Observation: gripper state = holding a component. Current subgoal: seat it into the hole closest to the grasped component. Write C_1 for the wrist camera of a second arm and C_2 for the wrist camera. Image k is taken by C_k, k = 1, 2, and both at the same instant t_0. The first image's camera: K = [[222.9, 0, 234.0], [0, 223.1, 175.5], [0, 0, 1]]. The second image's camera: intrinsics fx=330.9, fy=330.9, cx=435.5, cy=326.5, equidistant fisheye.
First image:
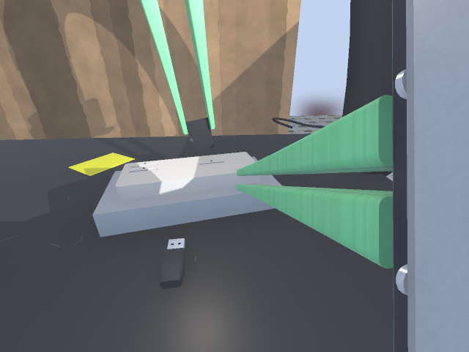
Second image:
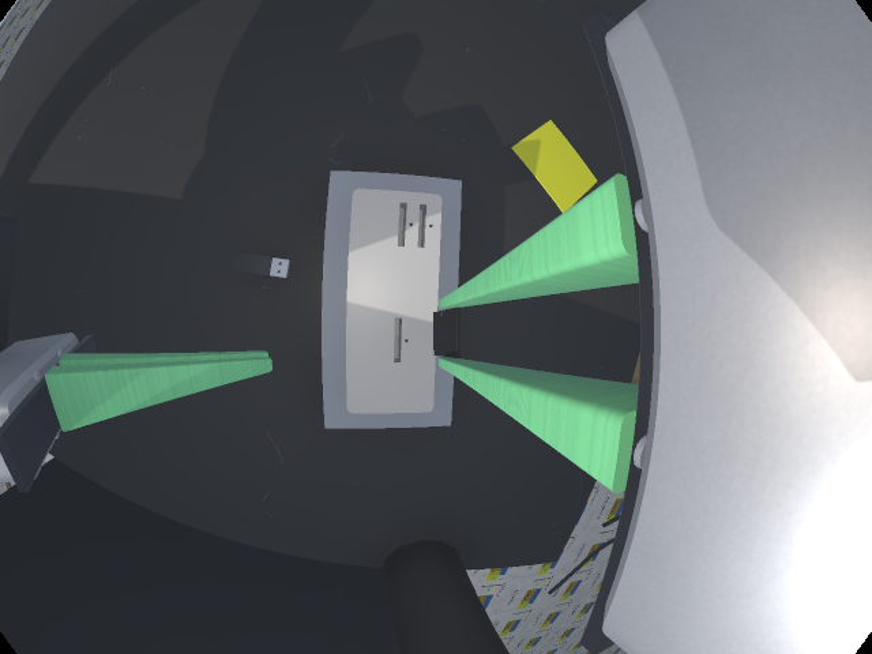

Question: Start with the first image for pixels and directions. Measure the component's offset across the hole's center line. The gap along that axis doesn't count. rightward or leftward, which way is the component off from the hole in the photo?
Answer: leftward
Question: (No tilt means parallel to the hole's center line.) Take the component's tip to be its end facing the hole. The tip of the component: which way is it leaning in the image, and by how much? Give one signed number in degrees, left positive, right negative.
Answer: -9.2°
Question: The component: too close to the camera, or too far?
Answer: Too far
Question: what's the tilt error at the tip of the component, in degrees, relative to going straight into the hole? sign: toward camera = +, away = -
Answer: +6.3°
